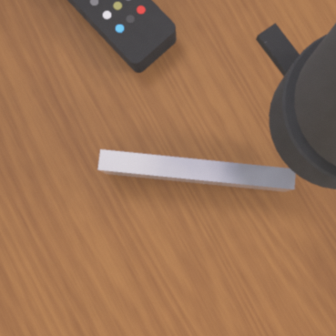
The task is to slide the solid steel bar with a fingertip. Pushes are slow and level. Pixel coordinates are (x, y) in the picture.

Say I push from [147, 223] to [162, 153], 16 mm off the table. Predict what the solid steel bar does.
It slides, and turns clockwise by about 20° (seen from above).
